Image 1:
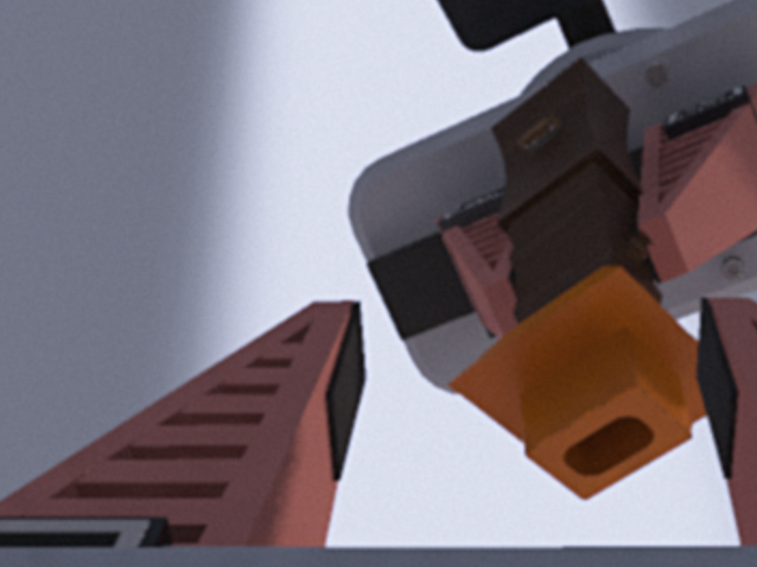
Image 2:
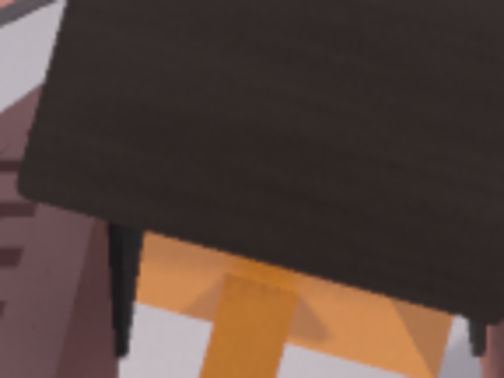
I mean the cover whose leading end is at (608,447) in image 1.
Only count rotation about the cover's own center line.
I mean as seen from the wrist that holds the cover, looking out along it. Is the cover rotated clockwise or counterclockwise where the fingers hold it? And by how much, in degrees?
Clockwise, 15°
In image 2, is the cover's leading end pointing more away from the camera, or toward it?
Away
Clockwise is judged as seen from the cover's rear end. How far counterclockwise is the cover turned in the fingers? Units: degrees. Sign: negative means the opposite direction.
-15
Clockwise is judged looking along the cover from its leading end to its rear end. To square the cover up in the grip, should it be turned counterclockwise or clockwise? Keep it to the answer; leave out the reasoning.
Clockwise
